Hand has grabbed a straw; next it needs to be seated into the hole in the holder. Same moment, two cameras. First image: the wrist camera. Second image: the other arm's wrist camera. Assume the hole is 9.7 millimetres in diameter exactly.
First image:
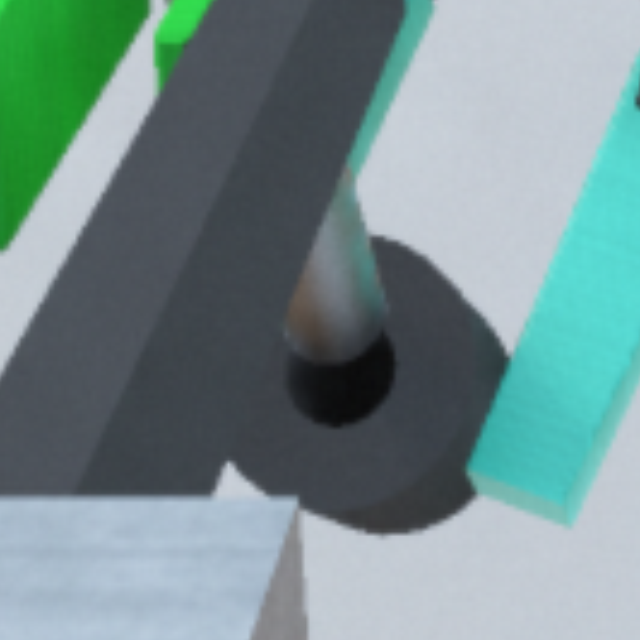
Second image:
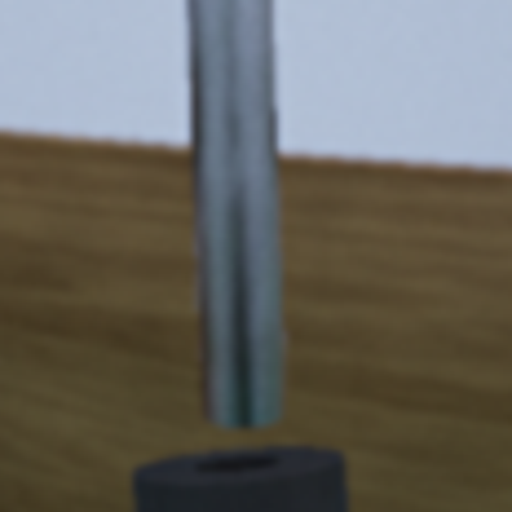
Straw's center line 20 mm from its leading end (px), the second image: (237, 232)
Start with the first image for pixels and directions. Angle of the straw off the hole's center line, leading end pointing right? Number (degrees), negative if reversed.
-2
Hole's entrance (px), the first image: (340, 369)
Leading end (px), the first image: (334, 313)
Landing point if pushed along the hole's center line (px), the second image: (248, 469)
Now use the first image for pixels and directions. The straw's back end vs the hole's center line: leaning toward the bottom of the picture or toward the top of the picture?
Up
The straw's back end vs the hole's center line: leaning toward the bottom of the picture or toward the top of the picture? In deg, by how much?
14° up
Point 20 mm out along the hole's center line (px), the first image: (297, 339)
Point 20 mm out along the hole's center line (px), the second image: (223, 287)
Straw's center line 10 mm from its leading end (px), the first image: (320, 268)
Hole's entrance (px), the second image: (238, 464)
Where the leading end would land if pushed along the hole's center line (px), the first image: (346, 323)
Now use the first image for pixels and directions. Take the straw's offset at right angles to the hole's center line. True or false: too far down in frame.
False
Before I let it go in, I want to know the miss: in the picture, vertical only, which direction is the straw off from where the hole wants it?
Up
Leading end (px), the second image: (243, 413)
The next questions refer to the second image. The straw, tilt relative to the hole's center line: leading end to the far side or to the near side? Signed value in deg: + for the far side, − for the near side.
13
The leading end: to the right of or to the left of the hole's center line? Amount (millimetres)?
1.1 mm right
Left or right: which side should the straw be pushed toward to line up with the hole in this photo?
left
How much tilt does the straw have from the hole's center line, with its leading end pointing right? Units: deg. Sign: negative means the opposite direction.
-3
